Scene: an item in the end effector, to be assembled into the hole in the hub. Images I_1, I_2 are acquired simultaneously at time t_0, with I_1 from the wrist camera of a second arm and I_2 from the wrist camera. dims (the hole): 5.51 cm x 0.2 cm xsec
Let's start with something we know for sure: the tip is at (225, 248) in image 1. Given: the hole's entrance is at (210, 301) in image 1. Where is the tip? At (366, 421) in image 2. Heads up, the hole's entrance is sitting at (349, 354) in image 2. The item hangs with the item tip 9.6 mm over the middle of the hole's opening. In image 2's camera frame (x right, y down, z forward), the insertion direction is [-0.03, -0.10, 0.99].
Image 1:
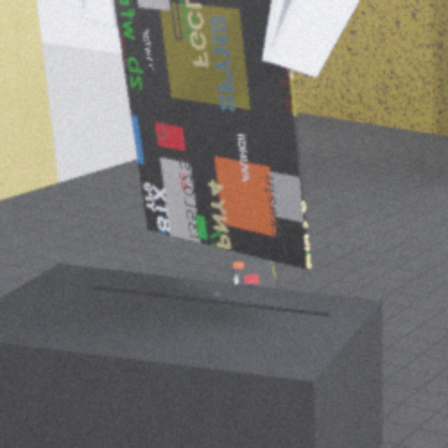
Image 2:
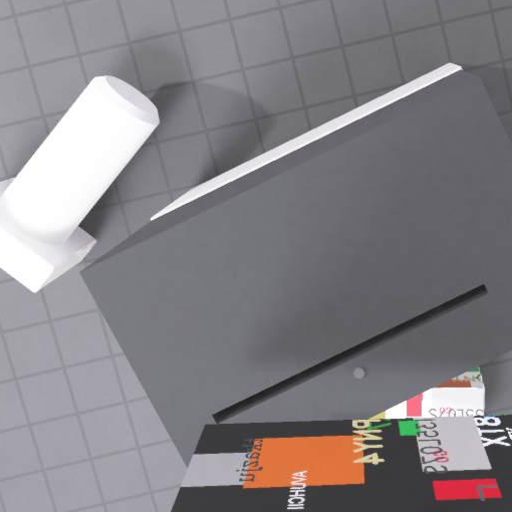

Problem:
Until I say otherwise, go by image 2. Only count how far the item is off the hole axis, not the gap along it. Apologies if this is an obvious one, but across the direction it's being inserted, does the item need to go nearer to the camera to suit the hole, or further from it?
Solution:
nearer
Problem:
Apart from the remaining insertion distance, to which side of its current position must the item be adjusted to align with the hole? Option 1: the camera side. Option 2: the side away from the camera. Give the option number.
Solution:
1
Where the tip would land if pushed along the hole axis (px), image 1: (227, 288)
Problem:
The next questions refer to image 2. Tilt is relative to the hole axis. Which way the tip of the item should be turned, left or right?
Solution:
It should be turned to the right.
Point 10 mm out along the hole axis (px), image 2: (346, 377)
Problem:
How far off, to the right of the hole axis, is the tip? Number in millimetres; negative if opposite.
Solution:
4
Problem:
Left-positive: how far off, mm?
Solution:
-4 mm
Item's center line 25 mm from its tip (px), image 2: (370, 500)
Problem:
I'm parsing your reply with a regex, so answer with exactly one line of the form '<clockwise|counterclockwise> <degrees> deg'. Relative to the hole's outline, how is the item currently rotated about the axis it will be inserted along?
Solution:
clockwise 26 deg
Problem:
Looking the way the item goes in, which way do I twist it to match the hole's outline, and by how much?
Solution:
Counterclockwise, 26°
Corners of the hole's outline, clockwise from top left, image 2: (213, 414), (482, 284), (486, 294), (218, 423)
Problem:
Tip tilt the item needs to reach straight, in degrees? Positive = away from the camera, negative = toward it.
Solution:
-2°
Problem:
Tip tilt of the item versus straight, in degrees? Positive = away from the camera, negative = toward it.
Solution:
+2°
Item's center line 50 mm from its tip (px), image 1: (197, 19)
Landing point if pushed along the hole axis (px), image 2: (368, 396)
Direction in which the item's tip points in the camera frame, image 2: [-0.09, -0.08, 0.99]
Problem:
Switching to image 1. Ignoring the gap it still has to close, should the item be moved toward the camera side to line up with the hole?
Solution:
Yes
